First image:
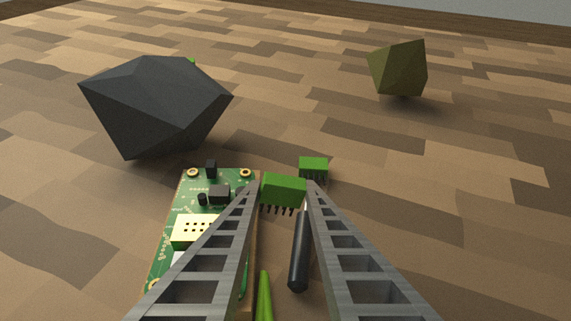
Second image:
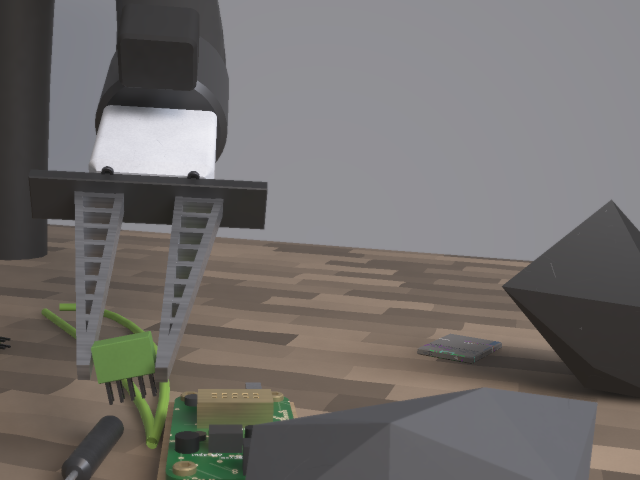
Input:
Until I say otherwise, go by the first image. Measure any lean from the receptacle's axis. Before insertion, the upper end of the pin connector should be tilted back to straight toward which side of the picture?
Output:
Left
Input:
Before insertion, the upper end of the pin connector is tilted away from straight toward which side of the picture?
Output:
Right
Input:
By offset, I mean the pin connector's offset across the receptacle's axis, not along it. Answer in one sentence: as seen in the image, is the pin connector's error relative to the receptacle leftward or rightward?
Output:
Its error is rightward.
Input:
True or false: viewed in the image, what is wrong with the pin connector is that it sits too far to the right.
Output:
True
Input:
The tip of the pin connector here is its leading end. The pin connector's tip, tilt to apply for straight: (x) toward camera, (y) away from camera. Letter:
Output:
x
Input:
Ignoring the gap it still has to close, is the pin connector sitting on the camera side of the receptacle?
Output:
No
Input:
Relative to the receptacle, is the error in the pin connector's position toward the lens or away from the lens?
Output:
Away from the lens
